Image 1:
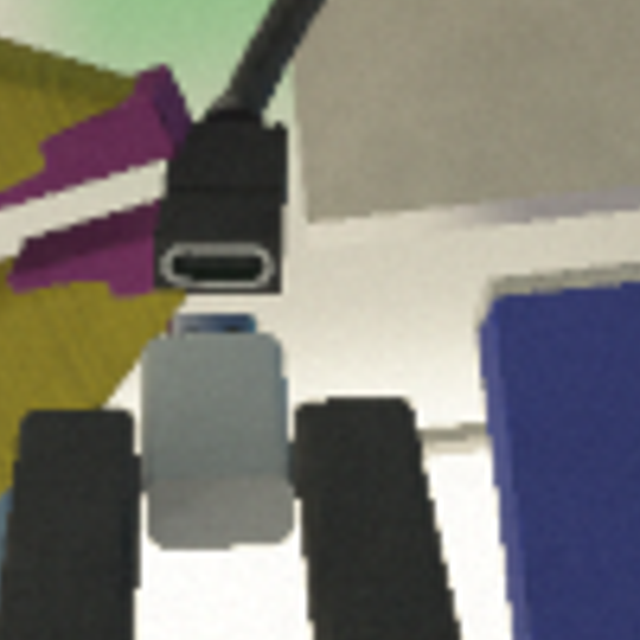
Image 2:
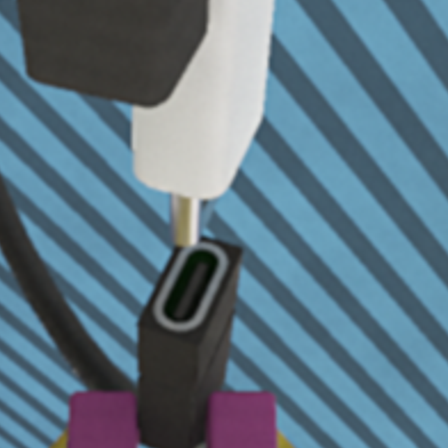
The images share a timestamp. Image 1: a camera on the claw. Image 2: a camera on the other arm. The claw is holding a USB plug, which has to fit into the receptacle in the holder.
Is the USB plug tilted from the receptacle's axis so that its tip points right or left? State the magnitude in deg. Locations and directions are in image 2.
Right, 1°

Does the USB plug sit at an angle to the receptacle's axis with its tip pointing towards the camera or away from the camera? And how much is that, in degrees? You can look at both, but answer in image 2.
Towards, 6°

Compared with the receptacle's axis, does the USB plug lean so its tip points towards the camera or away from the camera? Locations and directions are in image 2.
Towards

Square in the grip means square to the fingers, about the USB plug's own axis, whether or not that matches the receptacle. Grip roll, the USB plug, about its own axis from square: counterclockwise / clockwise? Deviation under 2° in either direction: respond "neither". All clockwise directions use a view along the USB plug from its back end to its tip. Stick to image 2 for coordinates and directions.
neither

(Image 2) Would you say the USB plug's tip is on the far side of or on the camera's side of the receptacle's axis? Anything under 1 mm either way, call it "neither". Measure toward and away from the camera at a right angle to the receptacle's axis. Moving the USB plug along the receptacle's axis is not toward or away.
neither

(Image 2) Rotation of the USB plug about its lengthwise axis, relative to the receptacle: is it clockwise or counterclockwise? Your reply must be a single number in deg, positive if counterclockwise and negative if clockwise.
1
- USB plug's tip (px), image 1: (211, 324)
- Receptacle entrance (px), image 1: (217, 265)
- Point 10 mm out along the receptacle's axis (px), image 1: (210, 326)
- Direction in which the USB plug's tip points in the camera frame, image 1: [0.04, -0.58, 0.81]
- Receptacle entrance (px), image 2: (191, 285)
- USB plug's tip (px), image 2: (196, 214)
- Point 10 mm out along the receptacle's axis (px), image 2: (196, 211)
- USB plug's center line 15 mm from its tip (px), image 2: (202, 56)
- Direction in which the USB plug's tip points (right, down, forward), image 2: [0.02, 0.59, 0.81]
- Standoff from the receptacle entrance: 10 mm
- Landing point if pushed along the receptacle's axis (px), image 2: (191, 285)
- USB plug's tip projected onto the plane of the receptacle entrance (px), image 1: (218, 265)
